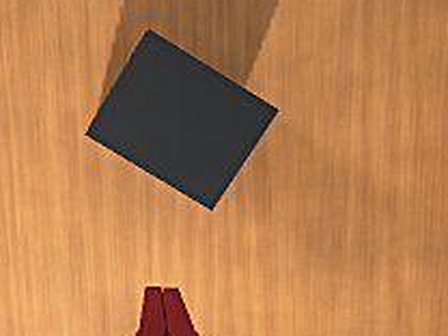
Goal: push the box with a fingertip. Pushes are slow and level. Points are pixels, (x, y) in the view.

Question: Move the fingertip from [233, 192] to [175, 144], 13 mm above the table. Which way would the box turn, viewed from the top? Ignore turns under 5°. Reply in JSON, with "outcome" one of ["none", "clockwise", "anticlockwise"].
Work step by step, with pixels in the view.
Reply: In the view, it goes mostly left.
The center of mass is at [174, 111]. Projected to the push's height, it's at [170, 105].
The push's line passes below the center of mass.
Pushing left, below the center of mass, turns it clockwise.
Answer: {"outcome": "clockwise"}
